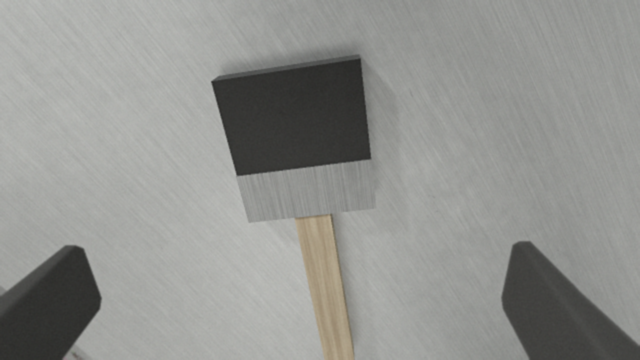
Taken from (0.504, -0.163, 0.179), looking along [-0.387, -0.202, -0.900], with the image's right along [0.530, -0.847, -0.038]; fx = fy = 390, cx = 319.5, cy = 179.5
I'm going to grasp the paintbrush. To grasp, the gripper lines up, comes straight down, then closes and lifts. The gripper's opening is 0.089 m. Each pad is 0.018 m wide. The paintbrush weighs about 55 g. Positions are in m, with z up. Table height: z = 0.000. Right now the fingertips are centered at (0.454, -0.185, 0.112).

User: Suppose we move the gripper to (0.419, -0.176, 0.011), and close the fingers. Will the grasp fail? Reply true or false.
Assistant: true

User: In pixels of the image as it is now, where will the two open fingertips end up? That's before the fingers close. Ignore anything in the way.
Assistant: (169, 177) and (354, 173)

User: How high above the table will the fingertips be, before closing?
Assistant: 0.011 m
